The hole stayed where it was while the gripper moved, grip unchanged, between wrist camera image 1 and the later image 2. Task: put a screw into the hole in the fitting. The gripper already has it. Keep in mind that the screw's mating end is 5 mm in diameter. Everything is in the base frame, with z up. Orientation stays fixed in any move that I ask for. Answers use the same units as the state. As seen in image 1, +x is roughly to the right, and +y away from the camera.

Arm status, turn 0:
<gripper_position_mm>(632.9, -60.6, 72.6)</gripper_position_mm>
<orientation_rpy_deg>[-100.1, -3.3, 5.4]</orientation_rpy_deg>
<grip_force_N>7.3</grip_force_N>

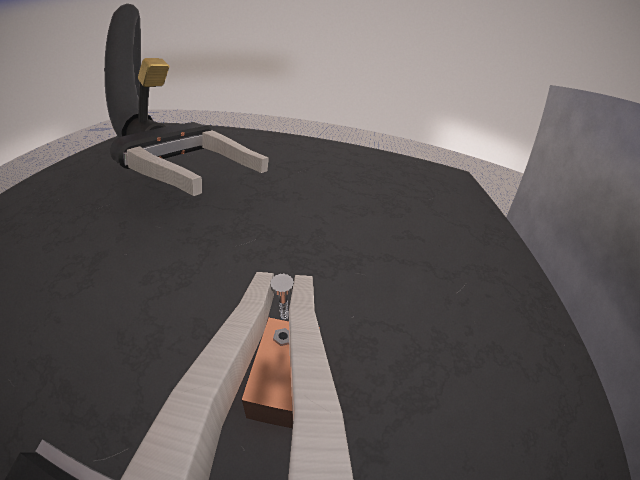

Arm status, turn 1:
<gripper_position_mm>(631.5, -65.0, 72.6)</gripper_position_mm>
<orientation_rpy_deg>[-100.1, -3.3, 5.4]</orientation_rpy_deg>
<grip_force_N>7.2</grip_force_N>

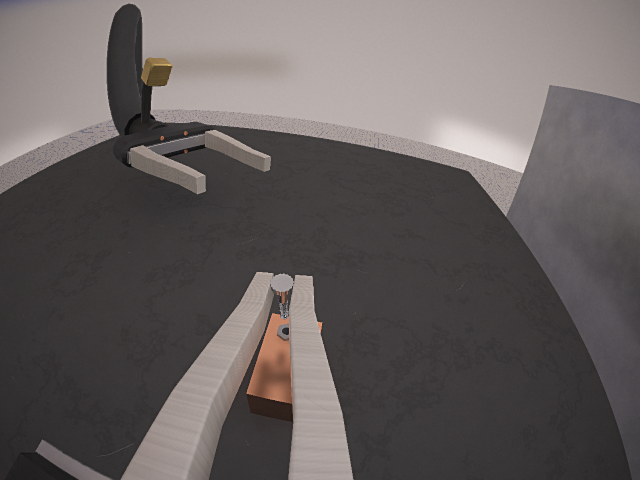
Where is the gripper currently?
(631.5, -65.0, 72.6)
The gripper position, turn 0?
(632.9, -60.6, 72.6)
